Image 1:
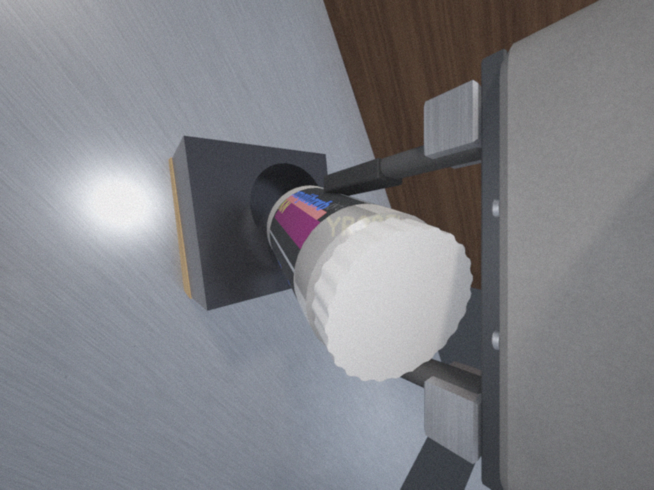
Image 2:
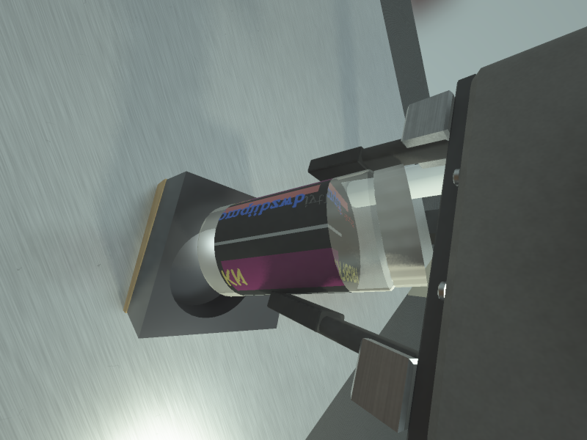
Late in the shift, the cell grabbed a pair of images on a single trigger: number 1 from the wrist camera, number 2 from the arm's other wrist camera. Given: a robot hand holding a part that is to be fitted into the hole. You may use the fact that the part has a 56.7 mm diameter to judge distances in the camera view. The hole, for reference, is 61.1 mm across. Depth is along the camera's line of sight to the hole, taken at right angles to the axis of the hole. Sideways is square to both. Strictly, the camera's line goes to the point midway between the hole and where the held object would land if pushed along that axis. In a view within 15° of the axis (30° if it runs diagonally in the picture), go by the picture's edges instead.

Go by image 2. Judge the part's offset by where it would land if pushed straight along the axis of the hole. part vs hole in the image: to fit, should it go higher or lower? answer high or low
low

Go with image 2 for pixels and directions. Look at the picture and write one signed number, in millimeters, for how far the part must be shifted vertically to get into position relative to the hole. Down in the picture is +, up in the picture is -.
+16 mm

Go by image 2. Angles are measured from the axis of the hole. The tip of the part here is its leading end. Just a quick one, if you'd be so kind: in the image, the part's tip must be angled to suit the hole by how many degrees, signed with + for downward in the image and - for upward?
-18°

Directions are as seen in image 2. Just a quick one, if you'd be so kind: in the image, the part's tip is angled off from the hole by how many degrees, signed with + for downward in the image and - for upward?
+18°

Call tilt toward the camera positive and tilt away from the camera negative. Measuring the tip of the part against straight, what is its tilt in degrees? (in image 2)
+16°
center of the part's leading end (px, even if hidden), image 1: (308, 227)
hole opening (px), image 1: (291, 206)
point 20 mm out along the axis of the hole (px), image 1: (306, 202)
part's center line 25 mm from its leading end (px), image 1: (320, 237)
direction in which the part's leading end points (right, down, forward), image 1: [-0.35, -0.30, 0.89]
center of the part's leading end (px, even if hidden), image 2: (231, 250)
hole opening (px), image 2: (218, 272)
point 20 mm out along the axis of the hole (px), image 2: (231, 278)
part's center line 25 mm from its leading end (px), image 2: (263, 245)
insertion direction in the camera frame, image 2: [-0.67, -0.01, 0.74]
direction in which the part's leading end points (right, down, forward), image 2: [-0.88, 0.17, 0.43]
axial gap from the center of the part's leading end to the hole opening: 16 mm
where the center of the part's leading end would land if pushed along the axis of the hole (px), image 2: (220, 247)
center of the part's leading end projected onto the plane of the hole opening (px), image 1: (296, 228)

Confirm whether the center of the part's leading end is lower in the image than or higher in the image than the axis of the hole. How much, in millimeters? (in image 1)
17 mm lower

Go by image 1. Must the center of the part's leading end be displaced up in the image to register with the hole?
yes

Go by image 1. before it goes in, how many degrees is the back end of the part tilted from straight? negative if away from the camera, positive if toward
+20°
